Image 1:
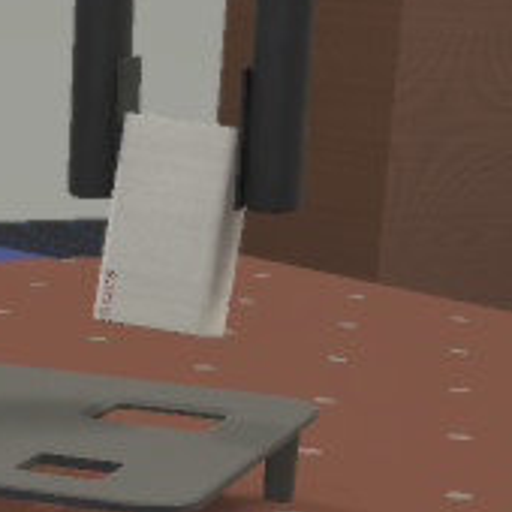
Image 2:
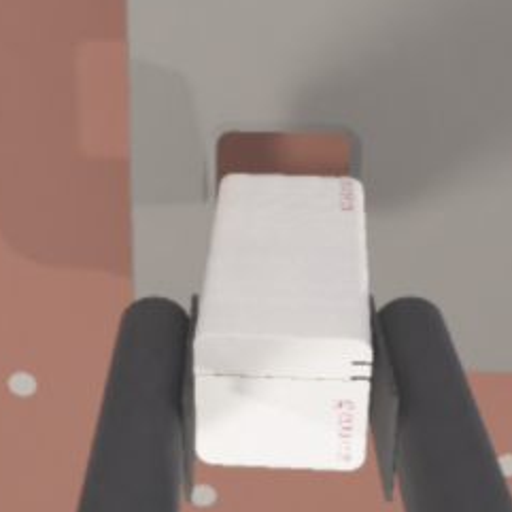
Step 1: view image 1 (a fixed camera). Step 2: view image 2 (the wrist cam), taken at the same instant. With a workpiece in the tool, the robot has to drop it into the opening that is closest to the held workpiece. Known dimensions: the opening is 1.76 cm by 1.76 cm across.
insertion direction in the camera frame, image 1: [-0.06, 0.97, 0.23]

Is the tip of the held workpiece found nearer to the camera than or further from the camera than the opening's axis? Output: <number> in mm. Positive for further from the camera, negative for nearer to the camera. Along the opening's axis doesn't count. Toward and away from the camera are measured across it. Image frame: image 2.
0

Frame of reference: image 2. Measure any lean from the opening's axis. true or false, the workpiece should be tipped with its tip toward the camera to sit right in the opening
false
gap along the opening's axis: 13 mm
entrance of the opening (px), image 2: [281, 196]

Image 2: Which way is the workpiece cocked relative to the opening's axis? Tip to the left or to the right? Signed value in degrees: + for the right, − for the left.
4

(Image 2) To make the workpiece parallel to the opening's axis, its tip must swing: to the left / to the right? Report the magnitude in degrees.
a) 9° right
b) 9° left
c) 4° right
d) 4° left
d
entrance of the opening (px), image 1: [159, 413]
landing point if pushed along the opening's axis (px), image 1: [153, 412]
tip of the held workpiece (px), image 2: [290, 235]
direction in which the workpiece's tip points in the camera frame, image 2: [0.07, -0.53, 0.85]
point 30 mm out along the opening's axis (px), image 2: [286, 306]
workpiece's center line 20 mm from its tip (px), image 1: [181, 193]
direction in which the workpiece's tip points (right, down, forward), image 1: [-0.15, 0.98, 0.12]
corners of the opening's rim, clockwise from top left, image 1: [85, 415], [119, 397], [230, 410], [201, 429]
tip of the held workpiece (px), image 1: [159, 327]
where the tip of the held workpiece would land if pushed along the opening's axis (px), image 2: [287, 193]

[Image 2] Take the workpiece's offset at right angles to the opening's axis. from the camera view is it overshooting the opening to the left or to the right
to the right

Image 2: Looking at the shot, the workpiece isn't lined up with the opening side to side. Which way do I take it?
Left
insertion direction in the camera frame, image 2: [0.02, -0.40, 0.92]
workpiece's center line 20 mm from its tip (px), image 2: [284, 339]
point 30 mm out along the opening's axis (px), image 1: [173, 213]

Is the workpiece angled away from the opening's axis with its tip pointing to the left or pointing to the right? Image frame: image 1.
left
